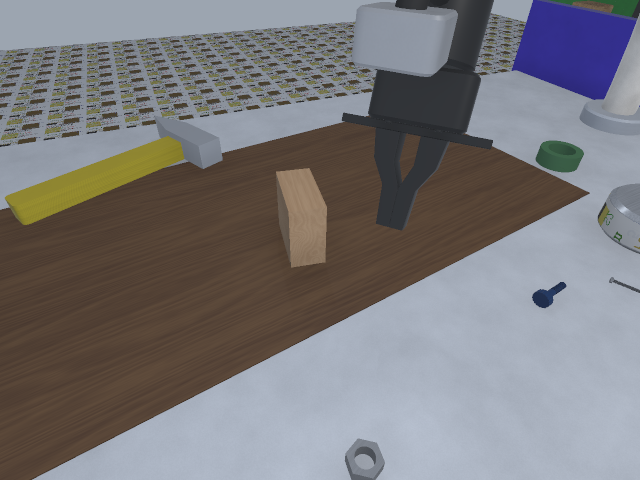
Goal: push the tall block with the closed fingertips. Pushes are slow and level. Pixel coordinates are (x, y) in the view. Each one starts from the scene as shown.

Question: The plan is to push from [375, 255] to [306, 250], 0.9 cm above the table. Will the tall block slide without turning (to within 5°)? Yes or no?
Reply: No

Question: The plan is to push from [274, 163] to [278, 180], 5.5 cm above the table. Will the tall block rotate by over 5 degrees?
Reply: Yes.

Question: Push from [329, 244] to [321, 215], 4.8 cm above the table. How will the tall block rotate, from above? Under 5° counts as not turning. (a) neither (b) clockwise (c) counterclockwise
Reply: c

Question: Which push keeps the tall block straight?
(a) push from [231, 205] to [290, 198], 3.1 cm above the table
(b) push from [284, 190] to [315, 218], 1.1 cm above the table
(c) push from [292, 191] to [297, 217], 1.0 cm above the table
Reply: (c)
